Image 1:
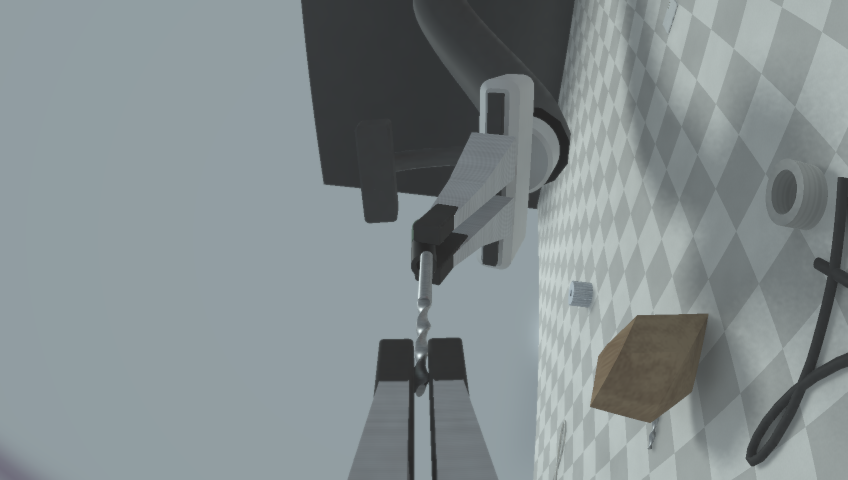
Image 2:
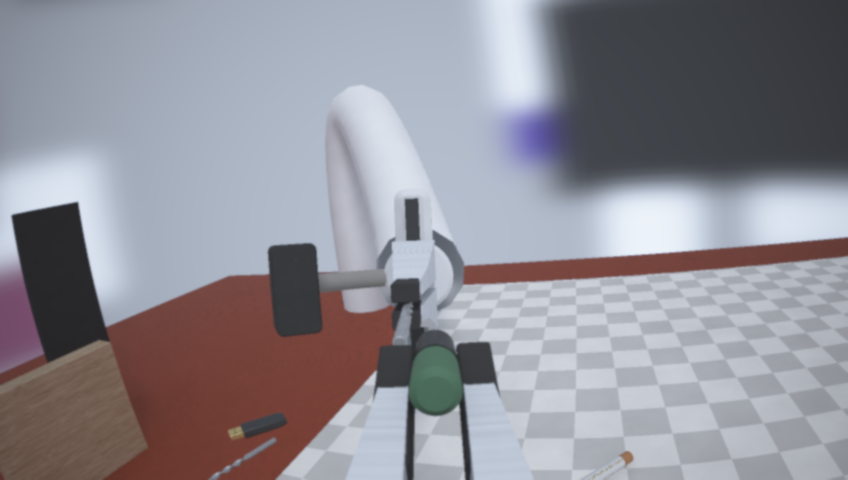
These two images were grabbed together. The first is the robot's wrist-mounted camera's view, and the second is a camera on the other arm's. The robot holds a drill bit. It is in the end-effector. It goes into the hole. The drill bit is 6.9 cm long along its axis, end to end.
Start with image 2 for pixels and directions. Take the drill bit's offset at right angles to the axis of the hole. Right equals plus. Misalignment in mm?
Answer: -10.6 mm
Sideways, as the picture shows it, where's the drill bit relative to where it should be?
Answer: Too far left
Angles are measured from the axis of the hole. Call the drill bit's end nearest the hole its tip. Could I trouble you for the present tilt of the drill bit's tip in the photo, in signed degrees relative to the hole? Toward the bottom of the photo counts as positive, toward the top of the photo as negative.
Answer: +2°
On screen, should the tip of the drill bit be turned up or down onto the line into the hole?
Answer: up
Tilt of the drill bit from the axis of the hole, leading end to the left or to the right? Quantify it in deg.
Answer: Right, 1°
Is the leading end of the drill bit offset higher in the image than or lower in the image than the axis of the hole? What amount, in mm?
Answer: Lower, 1.5 mm
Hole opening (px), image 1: (423, 266)
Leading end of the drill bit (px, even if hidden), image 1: (426, 255)
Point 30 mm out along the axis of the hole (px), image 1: (425, 309)
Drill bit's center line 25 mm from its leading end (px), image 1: (425, 292)
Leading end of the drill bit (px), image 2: (399, 343)
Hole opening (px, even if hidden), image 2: (435, 347)
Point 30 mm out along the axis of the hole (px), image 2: (435, 326)
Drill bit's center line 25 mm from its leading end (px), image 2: (403, 324)
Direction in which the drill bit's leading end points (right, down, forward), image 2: [-0.01, 0.03, -1.00]
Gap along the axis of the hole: 11.4 mm
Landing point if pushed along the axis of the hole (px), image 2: (396, 352)
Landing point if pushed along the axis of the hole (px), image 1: (426, 242)
